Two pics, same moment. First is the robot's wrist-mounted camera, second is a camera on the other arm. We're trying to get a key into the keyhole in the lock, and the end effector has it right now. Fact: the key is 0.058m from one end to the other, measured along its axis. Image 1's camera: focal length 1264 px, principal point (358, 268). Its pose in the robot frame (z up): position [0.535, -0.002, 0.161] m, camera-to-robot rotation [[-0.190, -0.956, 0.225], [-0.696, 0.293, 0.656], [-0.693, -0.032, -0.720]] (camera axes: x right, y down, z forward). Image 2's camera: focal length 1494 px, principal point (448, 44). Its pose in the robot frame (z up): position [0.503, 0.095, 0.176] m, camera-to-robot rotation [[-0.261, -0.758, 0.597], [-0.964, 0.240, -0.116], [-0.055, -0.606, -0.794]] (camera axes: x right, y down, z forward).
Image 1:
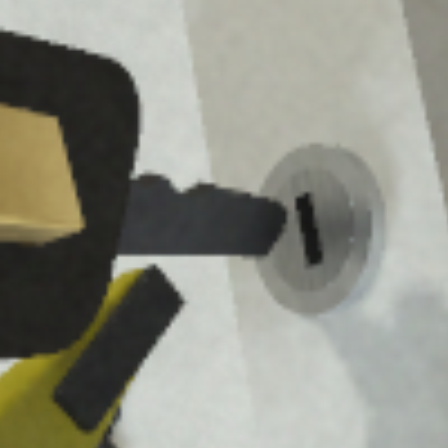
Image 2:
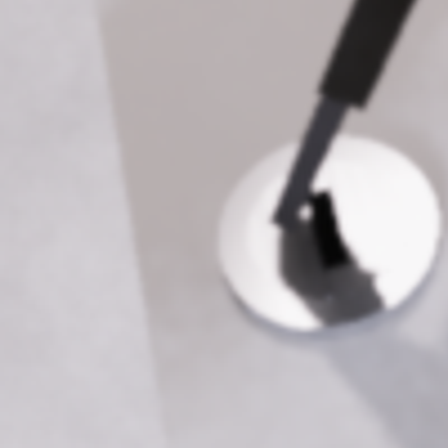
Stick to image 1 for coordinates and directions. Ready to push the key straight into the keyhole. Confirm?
No. Swing the key's tail end 19.9 deg further from the camera, pivoting on its leading end. Twist it 30.4 deg anticlockwise, as seen from its tail end. Shift the key 1 mm toward the bottom of the picture and 3 mm nearer to the camera. Then guide it straight in.
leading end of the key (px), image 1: (276, 219)
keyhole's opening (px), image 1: (309, 229)
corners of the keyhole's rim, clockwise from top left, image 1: (295, 198), (310, 190), (323, 261), (308, 268)
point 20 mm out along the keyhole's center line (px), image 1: (166, 219)
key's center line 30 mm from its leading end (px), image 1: (124, 208)
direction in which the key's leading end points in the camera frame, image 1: [0.41, 0.00, 0.91]
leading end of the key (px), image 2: (288, 206)
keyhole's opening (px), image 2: (327, 228)
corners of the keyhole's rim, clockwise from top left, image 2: (303, 193), (331, 185), (352, 264), (323, 271)
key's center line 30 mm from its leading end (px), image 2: (371, 14)
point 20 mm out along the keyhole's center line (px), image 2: (297, 97)
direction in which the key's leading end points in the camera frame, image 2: [-0.29, 0.55, 0.79]
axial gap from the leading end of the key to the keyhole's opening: 2 mm
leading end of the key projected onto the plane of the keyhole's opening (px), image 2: (291, 217)
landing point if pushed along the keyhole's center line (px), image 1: (289, 220)
